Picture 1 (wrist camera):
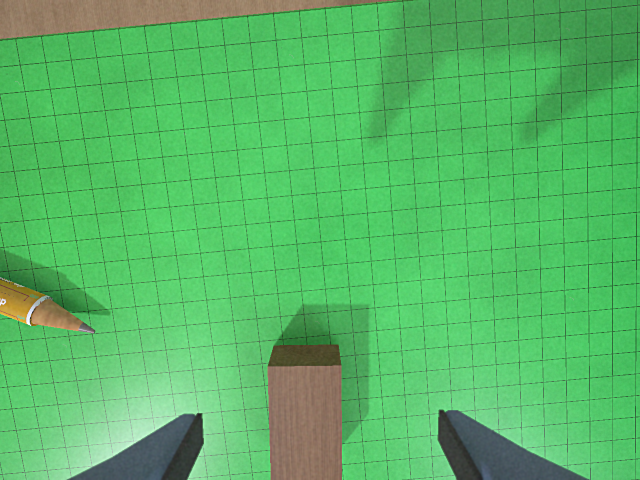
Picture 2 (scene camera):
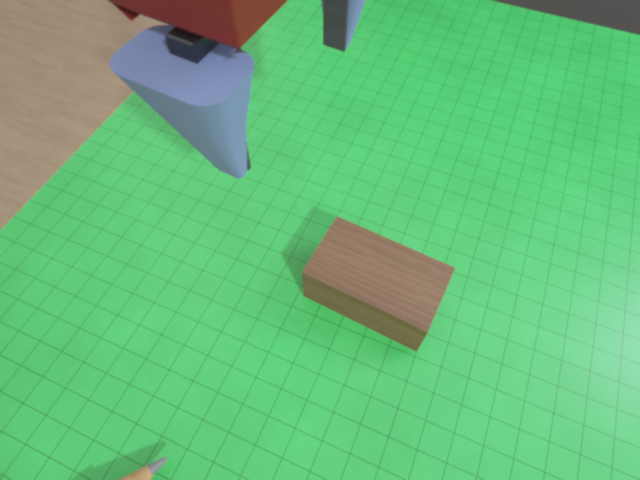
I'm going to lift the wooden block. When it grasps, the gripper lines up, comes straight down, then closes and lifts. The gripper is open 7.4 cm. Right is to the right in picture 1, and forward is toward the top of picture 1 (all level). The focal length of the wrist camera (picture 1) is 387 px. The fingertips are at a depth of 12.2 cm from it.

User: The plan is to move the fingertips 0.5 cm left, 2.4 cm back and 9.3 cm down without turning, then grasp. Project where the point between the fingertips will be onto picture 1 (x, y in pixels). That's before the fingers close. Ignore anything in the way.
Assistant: [310, 366]

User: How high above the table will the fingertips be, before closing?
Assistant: 1.8 cm

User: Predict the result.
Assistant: It's held firmly, and lifts cleanly.
